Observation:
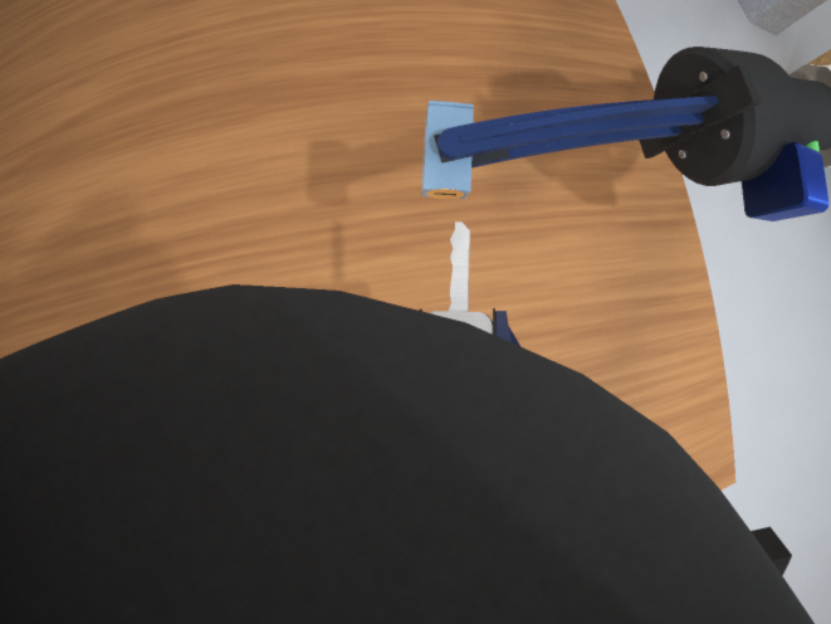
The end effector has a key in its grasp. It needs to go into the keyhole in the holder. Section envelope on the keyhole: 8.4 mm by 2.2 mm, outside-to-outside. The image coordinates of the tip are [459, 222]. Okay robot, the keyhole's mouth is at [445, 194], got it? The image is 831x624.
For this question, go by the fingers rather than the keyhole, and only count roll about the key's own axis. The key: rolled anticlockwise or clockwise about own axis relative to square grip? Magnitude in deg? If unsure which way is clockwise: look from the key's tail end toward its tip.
anticlockwise, 9°
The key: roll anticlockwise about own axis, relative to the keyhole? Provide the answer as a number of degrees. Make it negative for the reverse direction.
23
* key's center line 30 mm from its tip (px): [457, 303]
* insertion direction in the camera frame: [0.02, -1.00, -0.05]
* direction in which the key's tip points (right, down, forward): [0.02, -1.00, -0.05]
